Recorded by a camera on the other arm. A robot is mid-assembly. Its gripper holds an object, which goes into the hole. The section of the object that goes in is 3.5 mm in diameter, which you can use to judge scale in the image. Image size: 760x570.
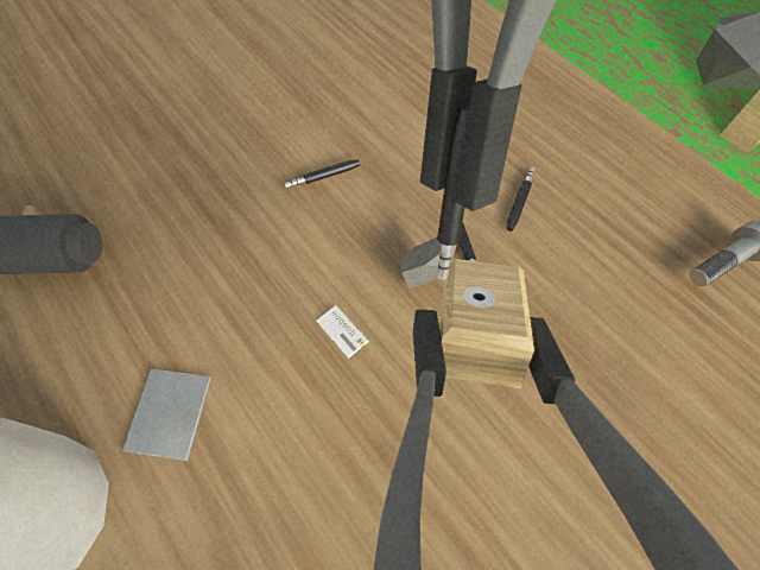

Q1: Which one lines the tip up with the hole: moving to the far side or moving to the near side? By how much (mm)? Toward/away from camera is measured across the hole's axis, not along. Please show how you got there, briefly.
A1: Tip at [441, 277], hole at [479, 296]
Gap along the axis ≈ 4.2 mm
Pushed straight in, it lands at [440, 288]
Its miss has a component of 1.3 px to the far side
Scale that way ≈ 1.93 px/mm
Offset = 1.3 / 1.93 = 0.7 mm
=> near side, 0.7 mm

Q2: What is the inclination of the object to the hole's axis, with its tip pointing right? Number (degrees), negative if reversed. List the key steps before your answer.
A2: Tip at [441, 277]
50 mm back along its center line: [467, 117]
If it were straight, that would be at [467, 117]
The difference has a component of 0.0 px right
At about 4.03 px/mm, that's 0.0 / 4.03 = 0.0 mm
Its tail end leans asin(0.0 / 50) = 0° that way
=> 0

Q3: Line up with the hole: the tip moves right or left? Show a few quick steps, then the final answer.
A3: Tip at [441, 277], hole at [479, 296]
Gap along the axis ≈ 4.2 mm
Pushed straight in, it lands at [440, 288]
Its miss has a component of 39.8 px left
Scale that way ≈ 3.21 px/mm
Offset = 39.8 / 3.21 = 12.4 mm
=> right

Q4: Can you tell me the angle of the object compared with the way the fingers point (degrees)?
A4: 0°

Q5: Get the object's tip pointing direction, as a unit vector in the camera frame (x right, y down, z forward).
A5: [-0.05, 0.79, 0.61]

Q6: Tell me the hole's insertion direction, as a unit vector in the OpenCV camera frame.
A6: [-0.05, 0.79, 0.61]
